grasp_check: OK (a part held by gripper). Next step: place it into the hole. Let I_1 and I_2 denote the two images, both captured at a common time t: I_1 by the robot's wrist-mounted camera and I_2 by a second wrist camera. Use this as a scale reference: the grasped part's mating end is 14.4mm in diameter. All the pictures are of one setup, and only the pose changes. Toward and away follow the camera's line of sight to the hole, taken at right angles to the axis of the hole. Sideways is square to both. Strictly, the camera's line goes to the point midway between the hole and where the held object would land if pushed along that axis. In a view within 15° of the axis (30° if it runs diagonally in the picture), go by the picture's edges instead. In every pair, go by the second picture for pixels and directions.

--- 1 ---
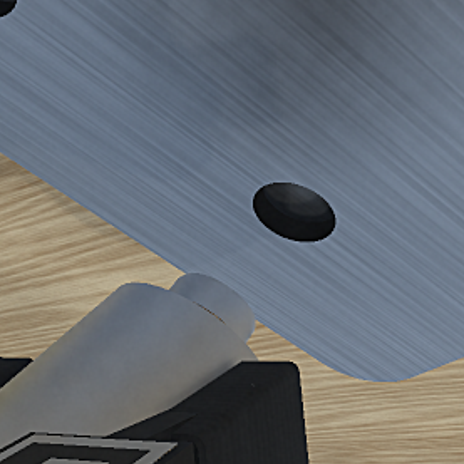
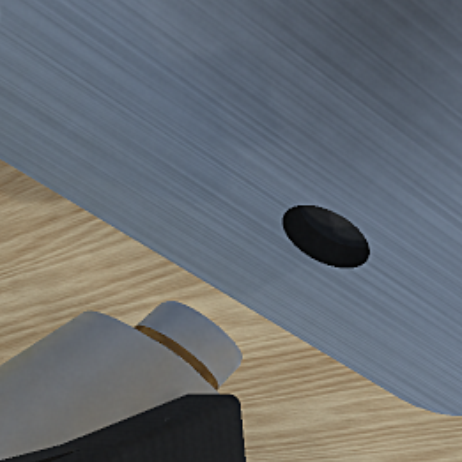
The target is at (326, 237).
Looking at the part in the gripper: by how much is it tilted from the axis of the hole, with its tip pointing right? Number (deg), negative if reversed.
+8
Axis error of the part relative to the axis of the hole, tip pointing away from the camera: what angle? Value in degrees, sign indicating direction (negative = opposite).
-8
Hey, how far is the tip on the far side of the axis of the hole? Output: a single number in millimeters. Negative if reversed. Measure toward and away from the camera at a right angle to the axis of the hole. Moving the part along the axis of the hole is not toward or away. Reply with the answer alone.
-3
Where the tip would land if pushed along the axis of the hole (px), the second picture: (297, 211)

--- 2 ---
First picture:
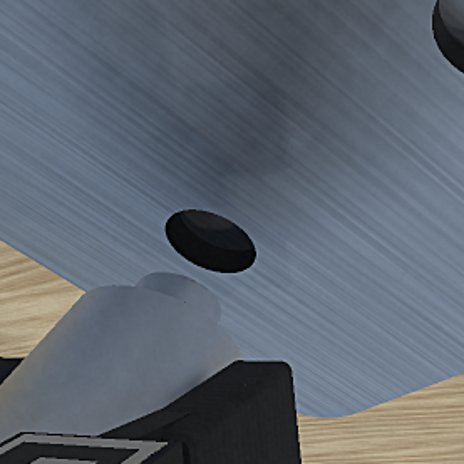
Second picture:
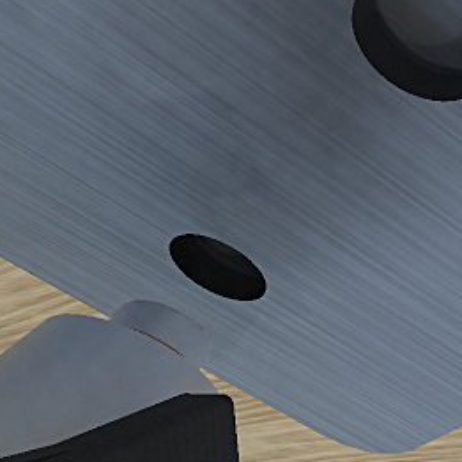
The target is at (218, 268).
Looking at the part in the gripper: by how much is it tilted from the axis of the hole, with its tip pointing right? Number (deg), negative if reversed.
0
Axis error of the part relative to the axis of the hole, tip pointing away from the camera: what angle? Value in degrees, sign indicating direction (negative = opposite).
0
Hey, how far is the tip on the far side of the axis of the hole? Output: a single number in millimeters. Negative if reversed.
0
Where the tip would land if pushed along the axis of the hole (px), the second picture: (218, 268)

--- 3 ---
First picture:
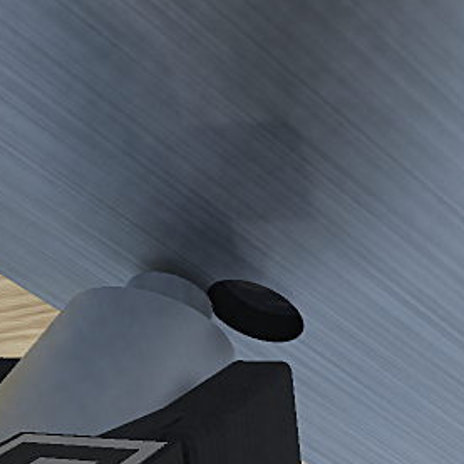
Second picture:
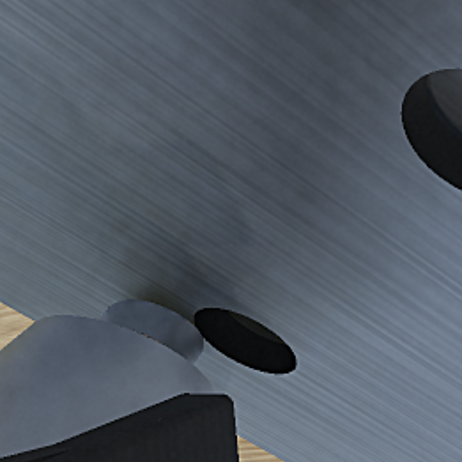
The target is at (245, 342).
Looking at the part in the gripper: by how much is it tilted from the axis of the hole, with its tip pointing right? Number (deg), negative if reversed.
-4
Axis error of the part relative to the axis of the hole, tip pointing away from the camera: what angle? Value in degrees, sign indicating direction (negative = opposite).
+4
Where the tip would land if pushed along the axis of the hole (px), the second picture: (164, 320)

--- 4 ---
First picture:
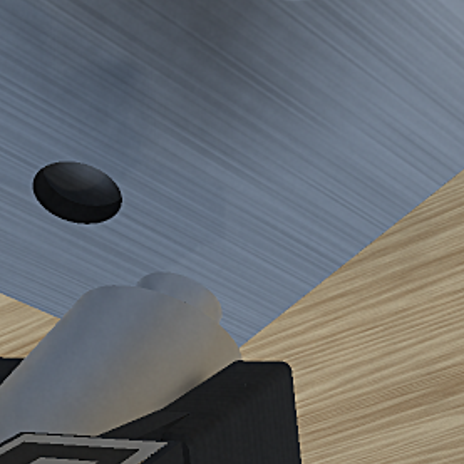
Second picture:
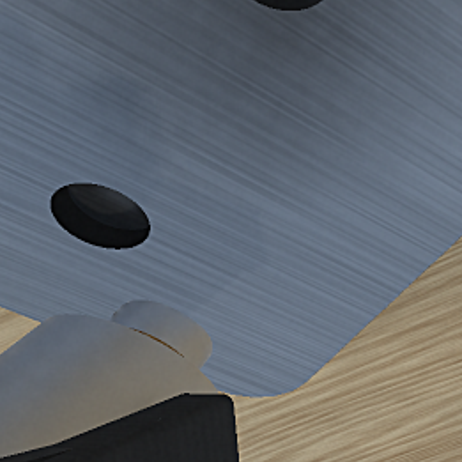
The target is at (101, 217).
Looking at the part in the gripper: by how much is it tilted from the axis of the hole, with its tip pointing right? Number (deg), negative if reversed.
+8
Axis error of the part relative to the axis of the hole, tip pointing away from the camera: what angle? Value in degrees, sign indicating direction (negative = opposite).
-11
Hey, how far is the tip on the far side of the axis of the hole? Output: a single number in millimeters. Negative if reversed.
-19
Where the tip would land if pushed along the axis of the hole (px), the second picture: (243, 204)

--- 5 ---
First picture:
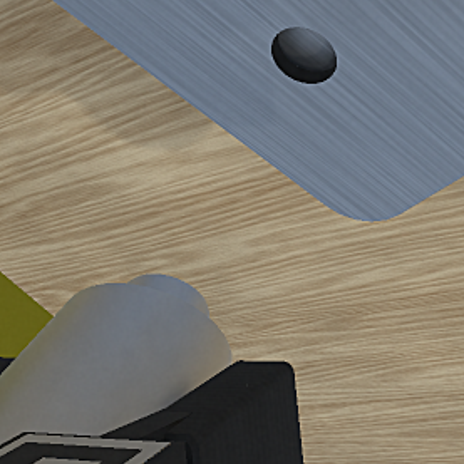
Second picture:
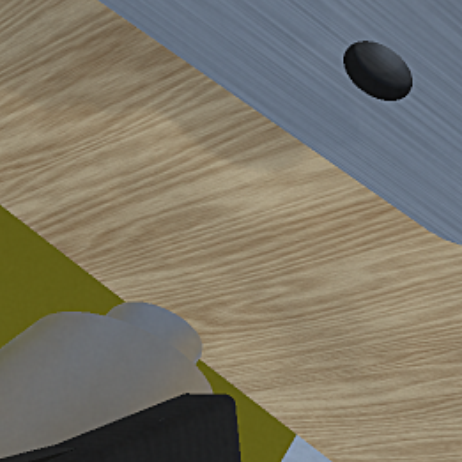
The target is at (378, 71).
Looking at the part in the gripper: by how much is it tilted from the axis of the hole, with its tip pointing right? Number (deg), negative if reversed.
0
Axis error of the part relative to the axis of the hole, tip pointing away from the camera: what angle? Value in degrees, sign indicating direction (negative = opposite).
+6
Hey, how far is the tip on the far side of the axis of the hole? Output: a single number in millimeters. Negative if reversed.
+1
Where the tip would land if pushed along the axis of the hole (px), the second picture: (374, 72)

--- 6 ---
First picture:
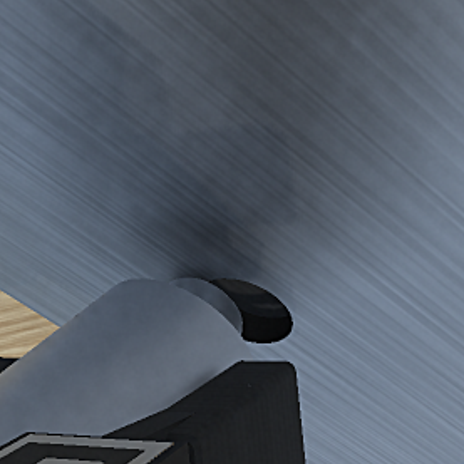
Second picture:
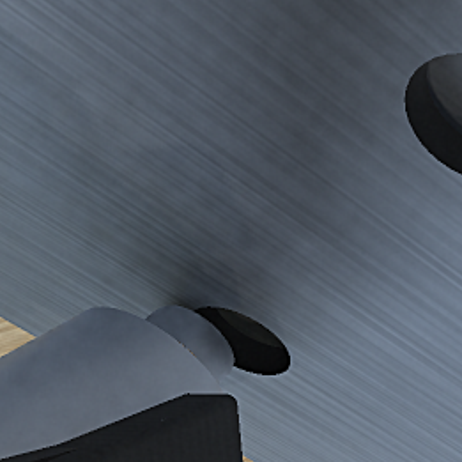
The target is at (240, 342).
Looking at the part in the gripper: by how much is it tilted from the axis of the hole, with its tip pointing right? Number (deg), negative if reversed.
+9
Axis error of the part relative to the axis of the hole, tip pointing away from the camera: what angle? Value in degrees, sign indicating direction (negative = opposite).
+1
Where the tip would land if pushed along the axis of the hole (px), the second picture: (202, 331)
